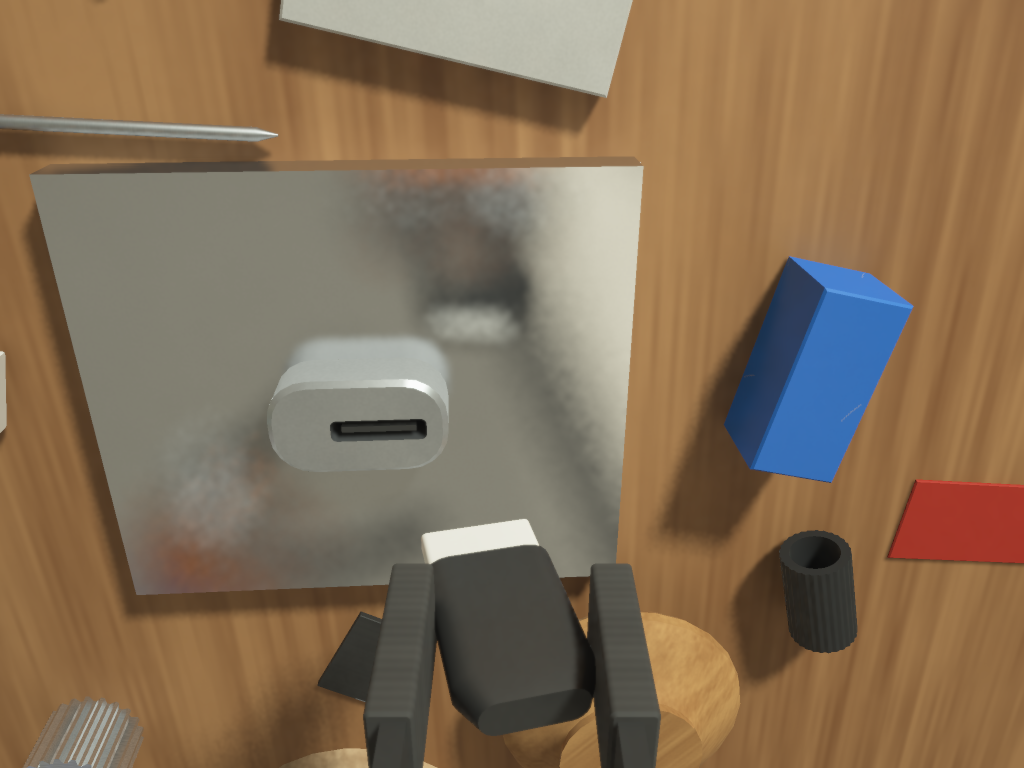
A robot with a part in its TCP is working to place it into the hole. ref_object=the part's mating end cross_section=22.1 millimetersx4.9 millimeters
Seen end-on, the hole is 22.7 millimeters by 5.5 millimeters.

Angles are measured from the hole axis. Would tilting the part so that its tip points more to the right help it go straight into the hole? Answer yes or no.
yes
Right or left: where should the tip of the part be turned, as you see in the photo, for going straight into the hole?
right
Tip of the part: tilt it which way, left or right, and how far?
10° to the right
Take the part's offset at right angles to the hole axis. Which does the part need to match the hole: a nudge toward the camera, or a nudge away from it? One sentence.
It needs a nudge toward the camera.
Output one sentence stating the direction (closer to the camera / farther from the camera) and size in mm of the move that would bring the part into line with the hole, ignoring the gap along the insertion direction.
Move it 2 mm closer to the camera.
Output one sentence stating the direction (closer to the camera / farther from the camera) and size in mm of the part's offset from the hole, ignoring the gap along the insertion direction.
The part is 2 mm farther from the camera.
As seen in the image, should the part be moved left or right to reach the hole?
Left
